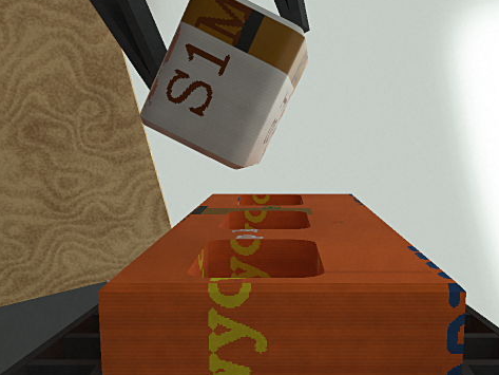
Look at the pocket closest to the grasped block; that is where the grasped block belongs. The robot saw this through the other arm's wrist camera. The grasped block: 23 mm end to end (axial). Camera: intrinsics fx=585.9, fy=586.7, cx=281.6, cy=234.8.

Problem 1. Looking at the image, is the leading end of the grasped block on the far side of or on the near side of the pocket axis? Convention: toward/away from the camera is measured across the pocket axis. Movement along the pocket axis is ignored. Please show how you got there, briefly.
Leading end at (204, 146), pocket at (259, 255)
Gap along the axis ≈ 18.1 mm
Pushed straight in, it lands at (206, 249)
Its miss has a component of 6.7 px to the far side
Scale that way ≈ 1.14 px/mm
Offset = 6.7 / 1.14 = 5.9 mm
=> Far side
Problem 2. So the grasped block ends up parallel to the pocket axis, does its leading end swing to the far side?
No
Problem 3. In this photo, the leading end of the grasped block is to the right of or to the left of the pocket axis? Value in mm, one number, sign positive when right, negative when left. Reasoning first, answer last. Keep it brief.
Leading end at (204, 146), pocket at (259, 255)
Gap along the axis ≈ 18.1 mm
Pushed straight in, it lands at (206, 249)
Its miss has a component of 52.2 px left
Scale that way ≈ 5.8 px/mm
Offset = 52.2 / 5.8 = 9.0 mm
=> -9.0
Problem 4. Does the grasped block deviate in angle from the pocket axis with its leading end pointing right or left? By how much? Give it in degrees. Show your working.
Leading end at (204, 146)
20 mm back along its center line: (254, 37)
If it were straight, that would be at (201, 24)
The difference has a component of 52.7 px right
At about 6.03 px/mm, that's 52.7 / 6.03 = 8.7 mm
Its back end leans asin(8.7 / 20) = 26° that way, so its leading end points left
=> 26° left
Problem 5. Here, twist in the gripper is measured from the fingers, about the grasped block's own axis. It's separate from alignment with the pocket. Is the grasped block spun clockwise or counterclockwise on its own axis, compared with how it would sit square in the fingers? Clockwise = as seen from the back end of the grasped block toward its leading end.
Counterclockwise
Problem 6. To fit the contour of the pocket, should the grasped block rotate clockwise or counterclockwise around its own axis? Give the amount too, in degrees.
4° counterclockwise
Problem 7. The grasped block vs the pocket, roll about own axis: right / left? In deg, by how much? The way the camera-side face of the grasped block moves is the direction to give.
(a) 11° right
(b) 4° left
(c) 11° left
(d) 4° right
b
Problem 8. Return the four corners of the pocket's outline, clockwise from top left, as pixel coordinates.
(209, 239), (314, 239), (326, 277), (182, 277)
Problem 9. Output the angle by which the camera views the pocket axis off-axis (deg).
78
